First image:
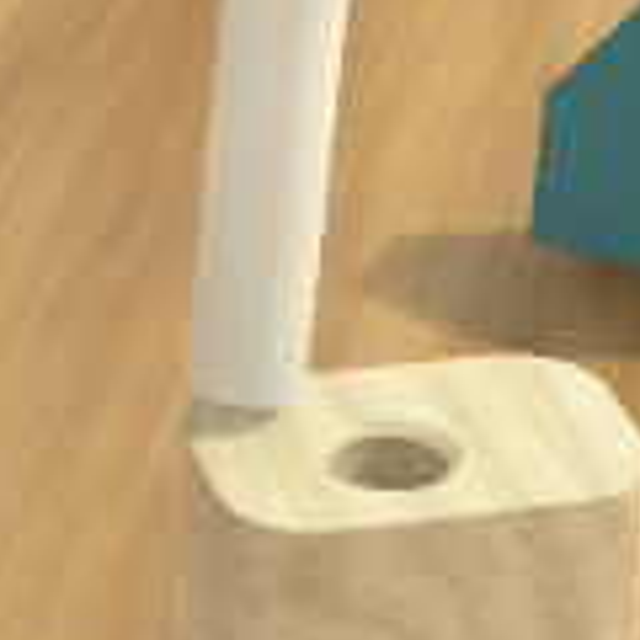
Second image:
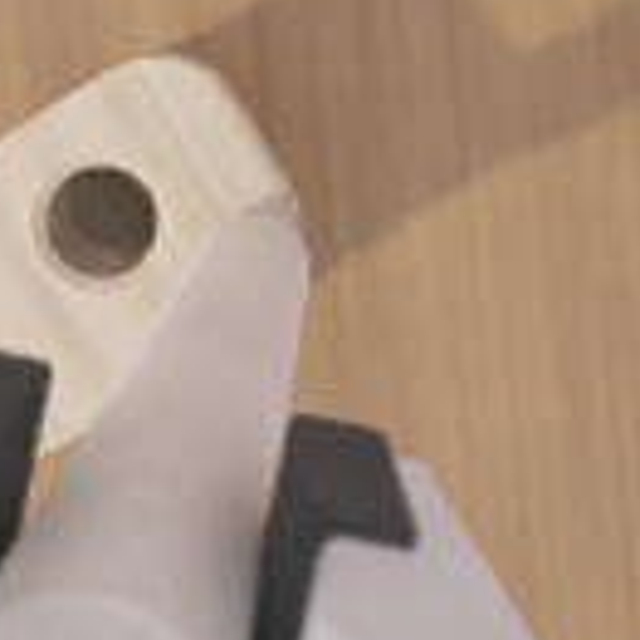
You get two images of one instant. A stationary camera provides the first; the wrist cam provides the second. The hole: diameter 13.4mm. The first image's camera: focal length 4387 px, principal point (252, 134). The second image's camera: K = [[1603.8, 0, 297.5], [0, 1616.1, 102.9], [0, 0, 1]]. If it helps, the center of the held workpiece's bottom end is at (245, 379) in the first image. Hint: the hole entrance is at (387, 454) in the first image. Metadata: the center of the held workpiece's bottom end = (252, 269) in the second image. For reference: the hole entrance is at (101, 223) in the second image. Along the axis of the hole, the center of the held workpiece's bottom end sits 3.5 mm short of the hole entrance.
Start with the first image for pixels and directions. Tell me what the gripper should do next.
Swing the held workpiece's tail end 4 degrees left, pivoting on its leading end. Move the held workpiece 16 mm right and 9 mm to the near side. Then guide it straight in.
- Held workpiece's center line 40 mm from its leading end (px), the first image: (280, 42)
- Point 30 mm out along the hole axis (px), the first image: (398, 201)
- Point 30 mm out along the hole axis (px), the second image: (73, 259)
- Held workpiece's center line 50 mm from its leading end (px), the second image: (214, 370)
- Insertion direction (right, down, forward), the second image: [-0.03, -0.04, 1.00]
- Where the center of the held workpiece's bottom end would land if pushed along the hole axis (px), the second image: (252, 265)
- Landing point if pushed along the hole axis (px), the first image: (244, 407)
